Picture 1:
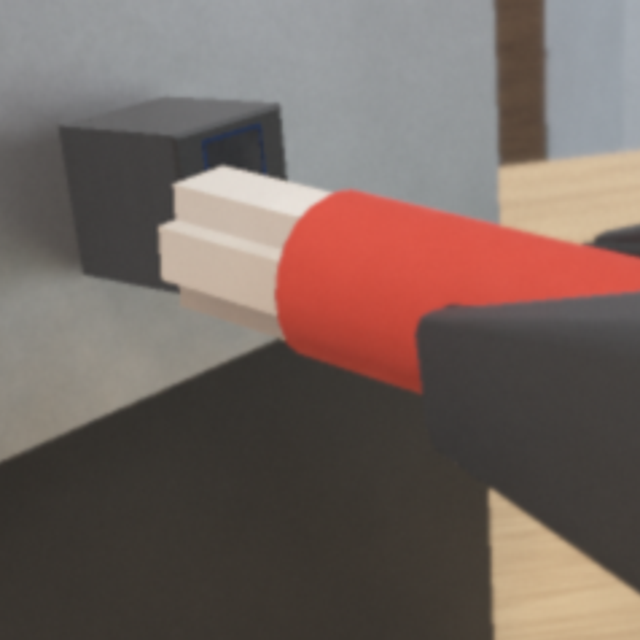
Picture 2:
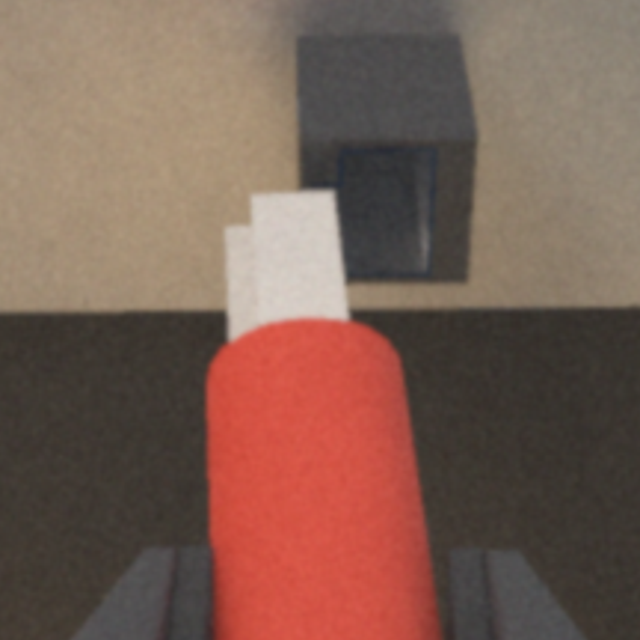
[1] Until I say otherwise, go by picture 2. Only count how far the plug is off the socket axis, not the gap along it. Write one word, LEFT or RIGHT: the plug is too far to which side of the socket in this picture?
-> LEFT
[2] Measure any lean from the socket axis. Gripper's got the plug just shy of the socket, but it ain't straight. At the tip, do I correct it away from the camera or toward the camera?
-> Away
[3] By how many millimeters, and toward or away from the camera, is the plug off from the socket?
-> 1 mm away from the camera.
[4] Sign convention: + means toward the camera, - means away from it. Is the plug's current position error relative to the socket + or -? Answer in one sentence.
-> The error is -.
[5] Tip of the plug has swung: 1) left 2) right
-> 1
